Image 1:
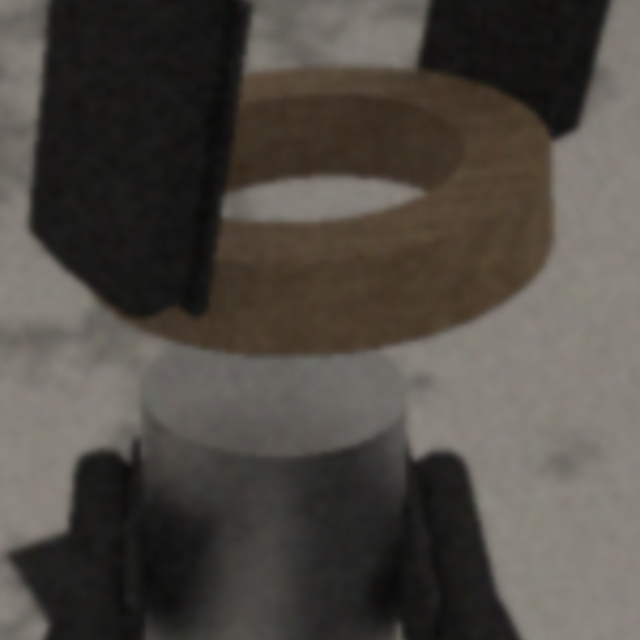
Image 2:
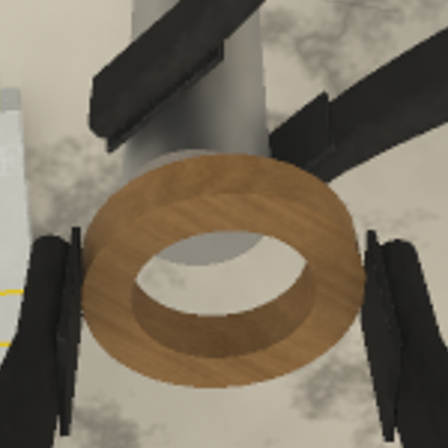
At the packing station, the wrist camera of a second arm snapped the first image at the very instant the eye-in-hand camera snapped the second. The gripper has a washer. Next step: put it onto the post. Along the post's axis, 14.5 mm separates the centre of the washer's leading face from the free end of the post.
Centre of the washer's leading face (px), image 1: [313, 241]
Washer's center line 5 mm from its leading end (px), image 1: [308, 174]
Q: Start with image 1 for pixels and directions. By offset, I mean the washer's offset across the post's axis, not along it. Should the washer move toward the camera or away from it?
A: away
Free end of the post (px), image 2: [196, 209]
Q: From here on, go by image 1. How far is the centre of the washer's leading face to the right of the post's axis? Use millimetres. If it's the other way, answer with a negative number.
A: 2.6
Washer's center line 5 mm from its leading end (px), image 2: [222, 286]
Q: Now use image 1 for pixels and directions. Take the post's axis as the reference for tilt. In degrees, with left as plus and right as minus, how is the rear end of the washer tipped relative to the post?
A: +5°
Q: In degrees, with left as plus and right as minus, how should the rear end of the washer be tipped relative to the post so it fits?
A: -5°
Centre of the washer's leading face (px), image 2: [218, 254]
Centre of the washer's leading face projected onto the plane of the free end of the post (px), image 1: [309, 428]
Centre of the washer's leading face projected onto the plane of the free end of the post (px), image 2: [216, 174]
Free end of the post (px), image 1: [273, 386]
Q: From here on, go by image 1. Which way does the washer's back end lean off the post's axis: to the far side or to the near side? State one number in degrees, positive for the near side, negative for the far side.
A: 1
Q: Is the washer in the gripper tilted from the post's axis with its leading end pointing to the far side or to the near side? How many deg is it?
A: Far side, 1°
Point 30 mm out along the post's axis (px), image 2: [197, 391]
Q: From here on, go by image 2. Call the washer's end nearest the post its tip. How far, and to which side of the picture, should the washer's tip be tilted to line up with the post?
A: 4° to the right
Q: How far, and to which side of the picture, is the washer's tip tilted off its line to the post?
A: 4° to the left
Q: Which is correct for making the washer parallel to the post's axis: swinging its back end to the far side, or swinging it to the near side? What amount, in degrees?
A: Near side, 3°
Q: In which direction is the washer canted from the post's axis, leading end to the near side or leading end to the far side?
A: Near side
